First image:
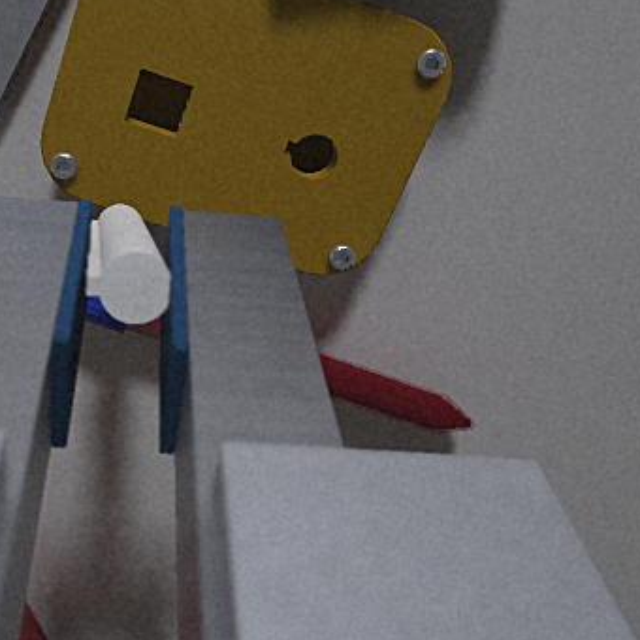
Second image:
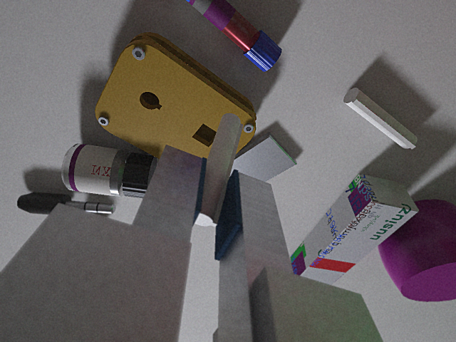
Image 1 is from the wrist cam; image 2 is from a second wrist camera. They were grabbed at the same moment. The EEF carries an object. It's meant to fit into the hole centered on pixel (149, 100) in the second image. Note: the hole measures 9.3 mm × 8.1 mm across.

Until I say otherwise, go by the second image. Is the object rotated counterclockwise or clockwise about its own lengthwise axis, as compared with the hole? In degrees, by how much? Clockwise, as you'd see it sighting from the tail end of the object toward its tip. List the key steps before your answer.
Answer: Across its tip, its midline runs from (220, 116) to (241, 125)
Matched to the hole, that would run from (221, 114) to (239, 127)
So it's rolled about 14° counterclockwise
So: 14° counterclockwise

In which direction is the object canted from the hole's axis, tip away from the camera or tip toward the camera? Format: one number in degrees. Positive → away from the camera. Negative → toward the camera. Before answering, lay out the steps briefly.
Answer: Tip at (230, 120)
30 mm back along its center line: (211, 182)
If it were straight, that would be at (229, 174)
The difference has a component of 14.6 px away from the camera
At about 2.35 px/mm, that's 14.6 / 2.35 = 6.2 mm
Its tail end leans asin(6.2 / 30) = 12° that way, so its tip points toward the camera
So: -12

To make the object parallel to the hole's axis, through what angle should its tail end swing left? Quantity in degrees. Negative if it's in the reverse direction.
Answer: -7
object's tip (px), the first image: (120, 227)
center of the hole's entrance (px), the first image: (314, 157)
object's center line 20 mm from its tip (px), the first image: (125, 248)
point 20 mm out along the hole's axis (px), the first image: (337, 192)
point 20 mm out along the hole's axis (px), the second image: (136, 128)
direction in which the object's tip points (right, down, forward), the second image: [0.21, -0.77, 0.60]
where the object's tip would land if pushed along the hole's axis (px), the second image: (231, 106)
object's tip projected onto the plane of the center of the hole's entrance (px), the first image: (125, 205)

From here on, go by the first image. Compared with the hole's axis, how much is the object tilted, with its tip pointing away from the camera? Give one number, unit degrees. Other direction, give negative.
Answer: 11

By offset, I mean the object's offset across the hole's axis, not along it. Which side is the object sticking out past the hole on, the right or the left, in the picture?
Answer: left

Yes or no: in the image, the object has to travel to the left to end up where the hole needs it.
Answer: No
